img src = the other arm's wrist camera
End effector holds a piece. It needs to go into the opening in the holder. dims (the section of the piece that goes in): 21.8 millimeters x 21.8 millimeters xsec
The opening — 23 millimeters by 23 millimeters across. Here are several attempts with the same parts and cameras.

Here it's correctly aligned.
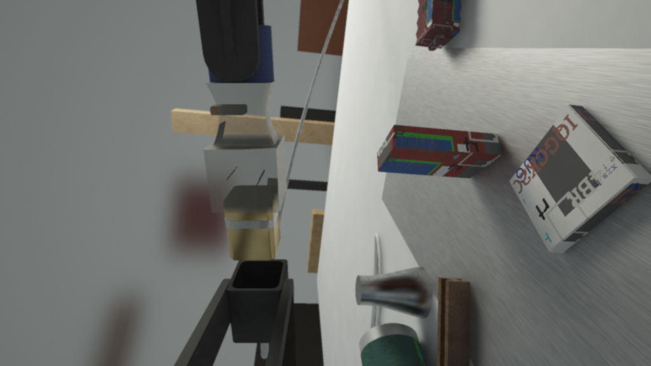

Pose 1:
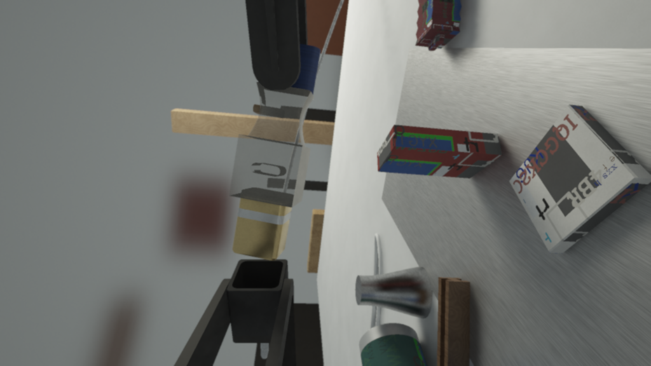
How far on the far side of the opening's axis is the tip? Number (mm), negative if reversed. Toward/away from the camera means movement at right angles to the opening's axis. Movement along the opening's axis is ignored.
-1.7
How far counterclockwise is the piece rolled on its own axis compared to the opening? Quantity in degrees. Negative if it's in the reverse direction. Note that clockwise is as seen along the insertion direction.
-6.4
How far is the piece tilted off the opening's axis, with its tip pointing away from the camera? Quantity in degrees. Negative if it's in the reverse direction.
-14.2
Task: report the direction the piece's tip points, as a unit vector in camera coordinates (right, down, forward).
[-0.17, 0.98, 0.07]

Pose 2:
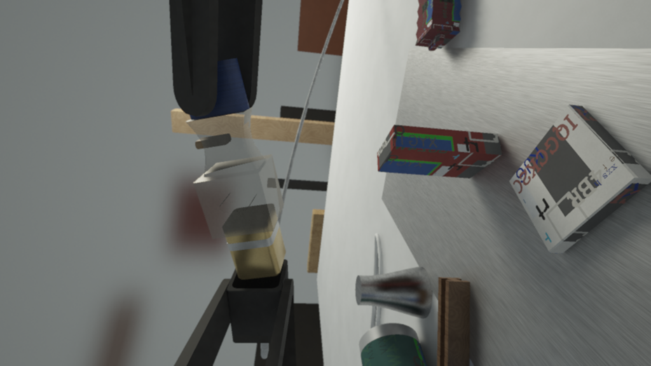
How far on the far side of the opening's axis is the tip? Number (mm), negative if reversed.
+3.3
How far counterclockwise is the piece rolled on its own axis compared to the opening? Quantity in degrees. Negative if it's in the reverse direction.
-2.7
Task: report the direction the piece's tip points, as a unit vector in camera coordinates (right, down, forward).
[0.17, 0.92, 0.35]

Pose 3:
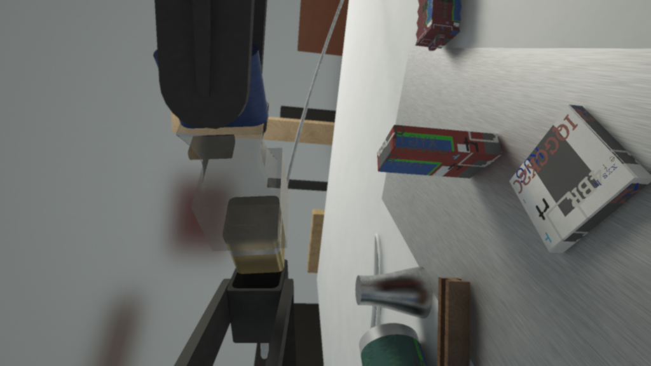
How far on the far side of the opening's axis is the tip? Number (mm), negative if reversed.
-6.0
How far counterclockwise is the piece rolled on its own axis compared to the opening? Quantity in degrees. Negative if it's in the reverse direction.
+3.2
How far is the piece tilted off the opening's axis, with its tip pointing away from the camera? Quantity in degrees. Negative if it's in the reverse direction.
+26.5
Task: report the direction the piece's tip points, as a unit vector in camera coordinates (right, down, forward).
[0.00, 0.67, 0.74]
